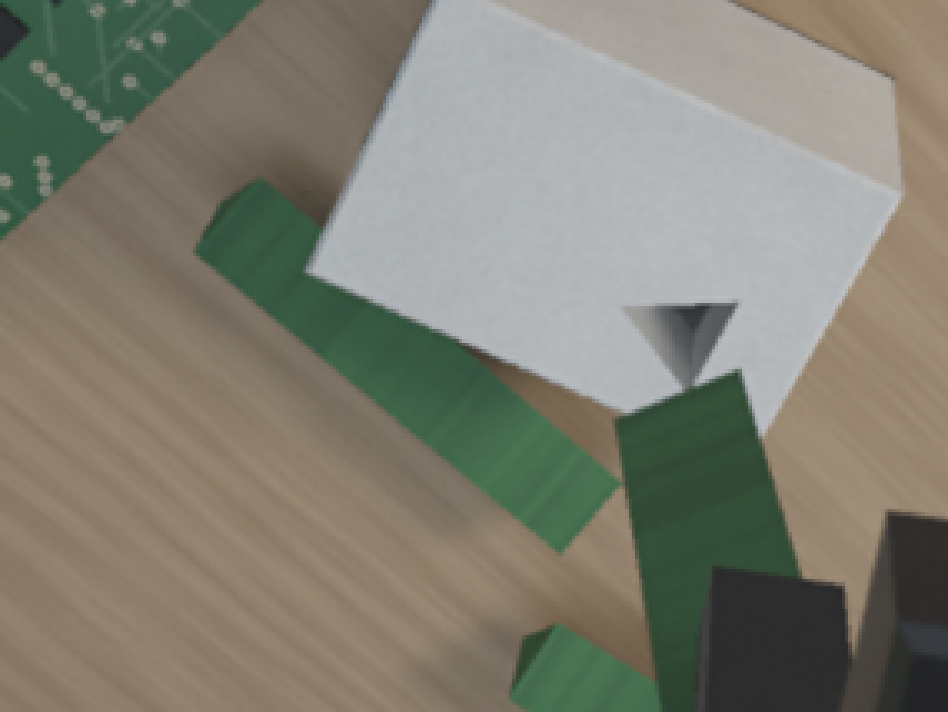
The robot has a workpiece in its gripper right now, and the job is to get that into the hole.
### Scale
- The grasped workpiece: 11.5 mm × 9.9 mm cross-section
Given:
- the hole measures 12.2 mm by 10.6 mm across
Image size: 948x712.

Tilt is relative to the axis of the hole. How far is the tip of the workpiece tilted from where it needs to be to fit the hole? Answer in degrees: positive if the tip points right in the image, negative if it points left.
-8.8°
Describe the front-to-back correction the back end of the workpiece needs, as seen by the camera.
Leaning away from the camera
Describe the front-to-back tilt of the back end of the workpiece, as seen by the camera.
Leaning toward the camera
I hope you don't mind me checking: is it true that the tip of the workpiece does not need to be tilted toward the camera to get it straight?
No
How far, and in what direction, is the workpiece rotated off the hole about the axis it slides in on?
16.8 degrees counterclockwise
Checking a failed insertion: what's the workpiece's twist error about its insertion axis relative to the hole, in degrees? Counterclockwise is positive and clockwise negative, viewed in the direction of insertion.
16.8°
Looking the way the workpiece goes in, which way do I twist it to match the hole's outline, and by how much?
Clockwise, 16.8°
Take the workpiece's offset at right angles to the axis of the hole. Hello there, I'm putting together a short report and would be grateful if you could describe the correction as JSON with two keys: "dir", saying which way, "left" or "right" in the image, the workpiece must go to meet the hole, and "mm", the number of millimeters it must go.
{"dir": "left", "mm": 1.6}
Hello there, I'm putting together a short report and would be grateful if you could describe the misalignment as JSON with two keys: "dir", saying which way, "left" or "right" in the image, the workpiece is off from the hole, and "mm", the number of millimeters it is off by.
{"dir": "right", "mm": 1.6}
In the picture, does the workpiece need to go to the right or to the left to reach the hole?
It needs to go to the left.
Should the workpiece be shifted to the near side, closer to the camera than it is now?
No
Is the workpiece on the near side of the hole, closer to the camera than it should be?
Yes
